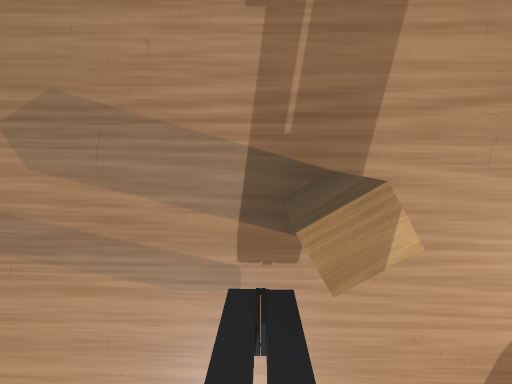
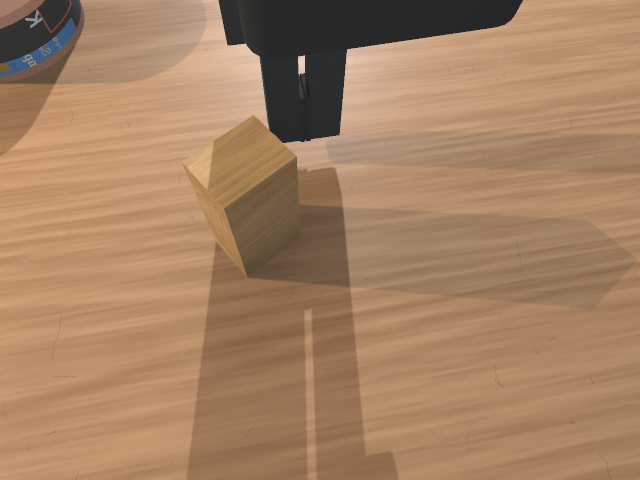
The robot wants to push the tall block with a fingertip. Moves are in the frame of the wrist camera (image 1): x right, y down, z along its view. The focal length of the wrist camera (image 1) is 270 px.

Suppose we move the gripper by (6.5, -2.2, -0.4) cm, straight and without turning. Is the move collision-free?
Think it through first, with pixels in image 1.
Path of the gripper's tip: (260, 301) to (393, 259)
Height above the table: 1.2 cm to 1.2 cm
Nothing is in the way.
Answer: Yes
